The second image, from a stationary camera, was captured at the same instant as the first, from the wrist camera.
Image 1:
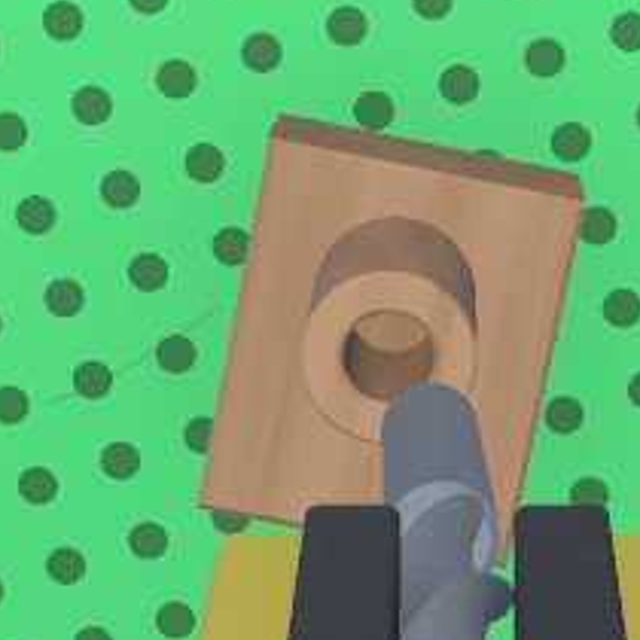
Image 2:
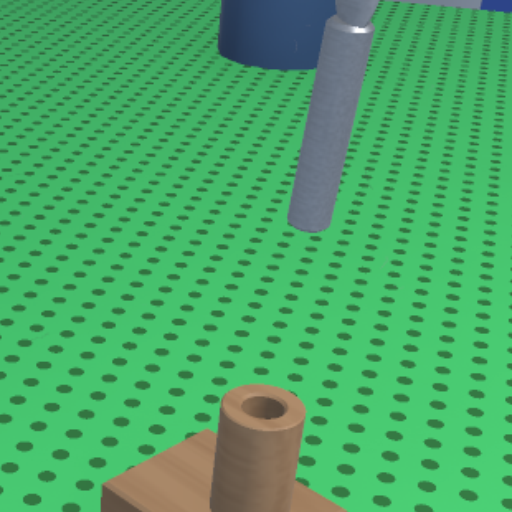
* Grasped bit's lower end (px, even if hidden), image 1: [429, 427]
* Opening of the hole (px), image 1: [388, 359]
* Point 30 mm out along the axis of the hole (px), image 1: [378, 445]
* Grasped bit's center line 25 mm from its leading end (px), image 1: [437, 498]
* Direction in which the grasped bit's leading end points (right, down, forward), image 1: [-0.04, -0.07, 1.00]
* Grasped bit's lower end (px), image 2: [307, 224]
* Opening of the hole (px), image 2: [263, 405]
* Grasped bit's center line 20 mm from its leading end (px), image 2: [329, 121]
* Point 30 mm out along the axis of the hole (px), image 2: [280, 279]
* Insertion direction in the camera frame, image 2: [-0.02, 0.83, 0.55]
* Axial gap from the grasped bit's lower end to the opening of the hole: 45.0 mm
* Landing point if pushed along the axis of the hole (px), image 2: [278, 425]
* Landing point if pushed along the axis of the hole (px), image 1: [434, 301]
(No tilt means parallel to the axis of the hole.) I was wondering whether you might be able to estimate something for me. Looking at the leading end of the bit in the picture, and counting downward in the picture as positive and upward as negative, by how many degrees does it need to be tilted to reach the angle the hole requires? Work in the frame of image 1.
-4°
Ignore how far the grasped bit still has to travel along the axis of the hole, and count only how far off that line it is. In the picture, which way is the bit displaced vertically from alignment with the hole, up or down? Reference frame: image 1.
Up
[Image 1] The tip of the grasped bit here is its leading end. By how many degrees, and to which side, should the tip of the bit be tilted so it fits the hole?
2° to the right
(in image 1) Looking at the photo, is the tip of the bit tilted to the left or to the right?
To the left.
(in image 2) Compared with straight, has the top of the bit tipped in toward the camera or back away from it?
It has tipped 4 degrees in toward the camera.
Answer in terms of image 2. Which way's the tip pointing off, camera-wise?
Away from the camera.
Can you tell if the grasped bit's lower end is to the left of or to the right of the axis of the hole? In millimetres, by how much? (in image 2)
3.6 mm right
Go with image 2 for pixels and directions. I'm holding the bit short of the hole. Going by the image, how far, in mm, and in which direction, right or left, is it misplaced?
3.6 mm, right
